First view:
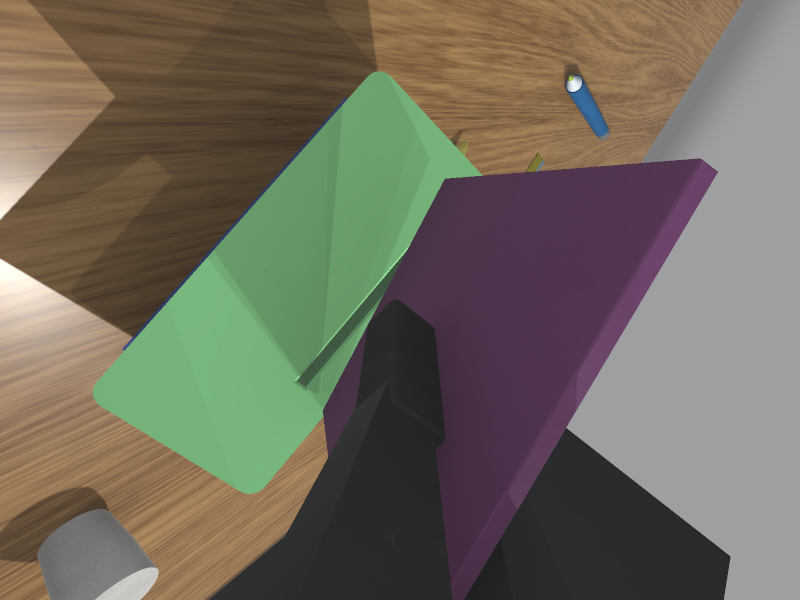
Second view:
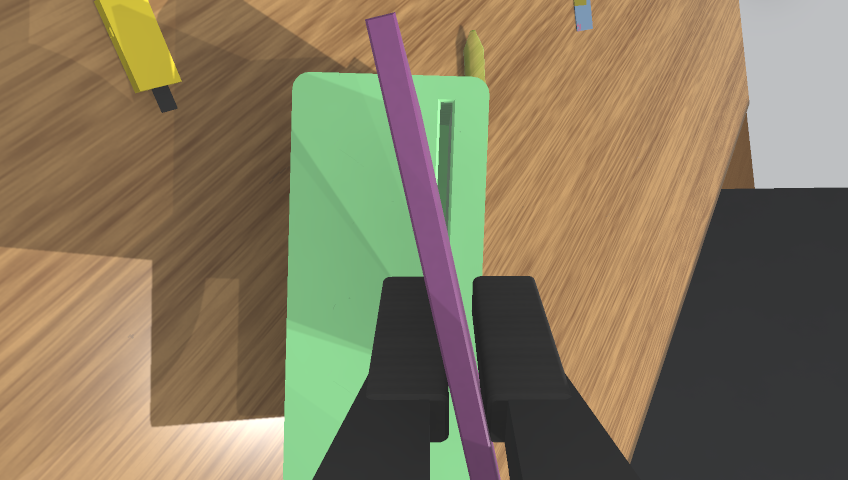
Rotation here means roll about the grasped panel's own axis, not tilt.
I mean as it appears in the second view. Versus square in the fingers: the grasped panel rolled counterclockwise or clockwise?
Counterclockwise
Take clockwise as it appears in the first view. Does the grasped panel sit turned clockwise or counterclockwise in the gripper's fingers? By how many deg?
Counterclockwise, 12°
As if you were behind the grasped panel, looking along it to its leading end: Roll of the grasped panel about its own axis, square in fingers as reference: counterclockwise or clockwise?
Counterclockwise
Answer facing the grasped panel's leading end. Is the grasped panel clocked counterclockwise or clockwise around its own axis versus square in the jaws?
Clockwise
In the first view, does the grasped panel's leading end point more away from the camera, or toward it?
Away
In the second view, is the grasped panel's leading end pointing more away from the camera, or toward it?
Away
